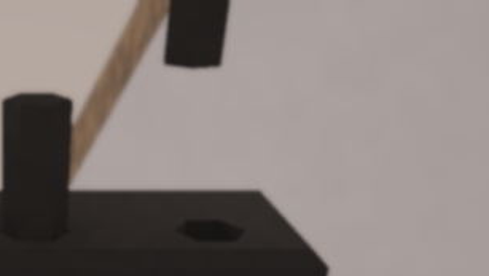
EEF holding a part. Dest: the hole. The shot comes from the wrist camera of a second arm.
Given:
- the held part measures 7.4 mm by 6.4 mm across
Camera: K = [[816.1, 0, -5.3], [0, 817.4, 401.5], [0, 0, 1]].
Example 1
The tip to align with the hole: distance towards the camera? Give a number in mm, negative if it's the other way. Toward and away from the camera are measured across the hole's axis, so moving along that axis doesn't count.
11.1
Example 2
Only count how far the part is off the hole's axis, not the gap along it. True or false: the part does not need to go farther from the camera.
True
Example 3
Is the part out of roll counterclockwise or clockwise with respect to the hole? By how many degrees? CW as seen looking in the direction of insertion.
counterclockwise, 20°
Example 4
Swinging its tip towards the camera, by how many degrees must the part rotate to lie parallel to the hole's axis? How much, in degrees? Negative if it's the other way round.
0
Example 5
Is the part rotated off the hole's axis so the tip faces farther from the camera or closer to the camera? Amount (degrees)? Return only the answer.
0°
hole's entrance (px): (210, 230)
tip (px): (191, 64)
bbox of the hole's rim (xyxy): [175, 220, 245, 241]
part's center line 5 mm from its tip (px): (197, 16)
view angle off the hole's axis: 71°
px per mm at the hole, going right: 9.2
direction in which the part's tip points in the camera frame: [0.00, 0.85, 0.52]
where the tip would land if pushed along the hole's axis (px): (175, 197)
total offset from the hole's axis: 12.0 mm
